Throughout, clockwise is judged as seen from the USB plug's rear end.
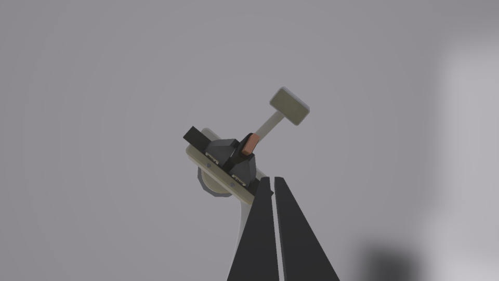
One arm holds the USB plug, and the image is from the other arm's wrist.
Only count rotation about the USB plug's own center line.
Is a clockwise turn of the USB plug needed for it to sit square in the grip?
No
